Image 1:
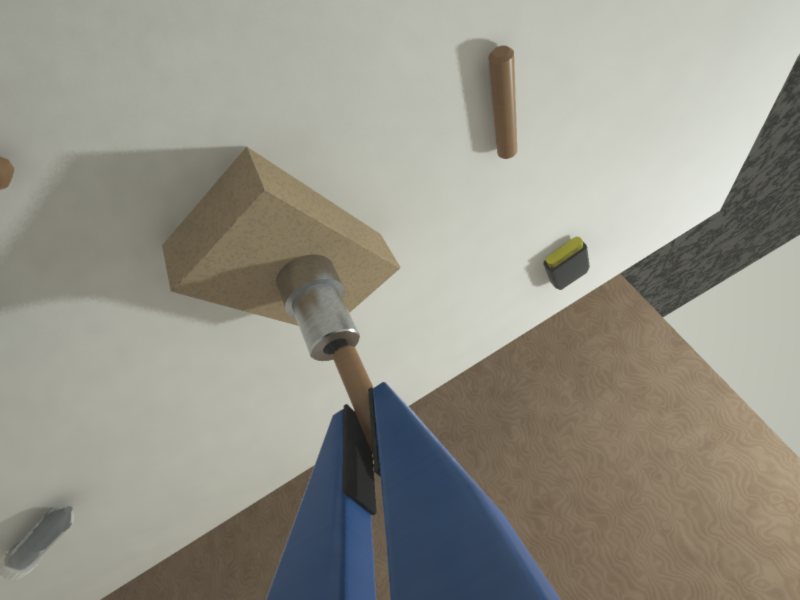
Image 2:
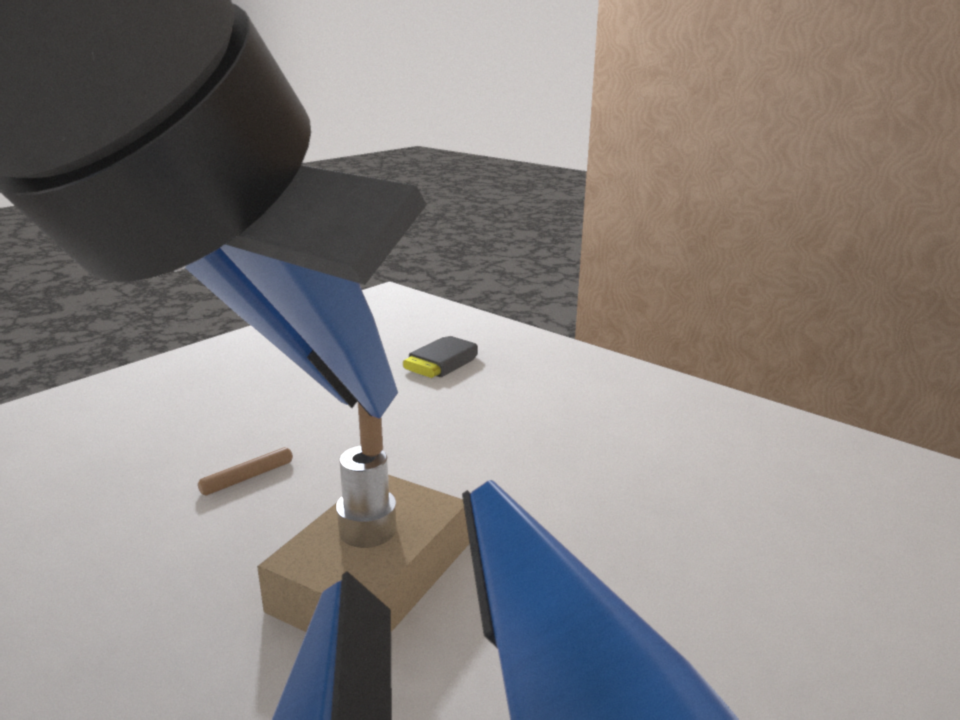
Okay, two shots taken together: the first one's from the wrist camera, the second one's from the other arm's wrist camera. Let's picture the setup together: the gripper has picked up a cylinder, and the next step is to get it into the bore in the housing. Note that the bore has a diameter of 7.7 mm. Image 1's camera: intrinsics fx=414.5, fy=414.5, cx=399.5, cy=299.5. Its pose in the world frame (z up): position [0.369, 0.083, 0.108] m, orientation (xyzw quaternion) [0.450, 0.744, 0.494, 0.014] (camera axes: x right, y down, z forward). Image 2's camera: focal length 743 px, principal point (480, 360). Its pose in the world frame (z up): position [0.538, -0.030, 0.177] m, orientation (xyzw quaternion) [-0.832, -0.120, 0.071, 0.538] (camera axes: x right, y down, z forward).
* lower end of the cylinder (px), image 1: (343, 350)
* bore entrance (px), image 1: (335, 346)
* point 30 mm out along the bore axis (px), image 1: (376, 441)
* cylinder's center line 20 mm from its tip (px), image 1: (368, 408)
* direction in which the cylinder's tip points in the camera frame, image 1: [-0.42, -0.74, 0.52]
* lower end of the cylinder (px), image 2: (372, 452)
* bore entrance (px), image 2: (363, 457)
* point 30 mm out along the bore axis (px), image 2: (358, 374)
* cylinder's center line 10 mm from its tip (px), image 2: (370, 425)
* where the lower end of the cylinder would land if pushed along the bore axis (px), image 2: (372, 452)
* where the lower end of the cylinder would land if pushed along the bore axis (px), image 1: (342, 349)
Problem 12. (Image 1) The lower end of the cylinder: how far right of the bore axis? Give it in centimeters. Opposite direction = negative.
+0.15
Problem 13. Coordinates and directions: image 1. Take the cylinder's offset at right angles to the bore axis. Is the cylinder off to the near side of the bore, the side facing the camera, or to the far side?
far
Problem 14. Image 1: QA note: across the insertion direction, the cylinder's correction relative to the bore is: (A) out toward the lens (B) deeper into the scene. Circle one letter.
A
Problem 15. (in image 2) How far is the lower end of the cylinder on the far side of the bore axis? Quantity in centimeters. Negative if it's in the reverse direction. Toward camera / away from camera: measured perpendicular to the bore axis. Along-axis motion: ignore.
+0.26
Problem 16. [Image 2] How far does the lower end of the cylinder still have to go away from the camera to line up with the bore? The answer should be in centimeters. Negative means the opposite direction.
-0.26
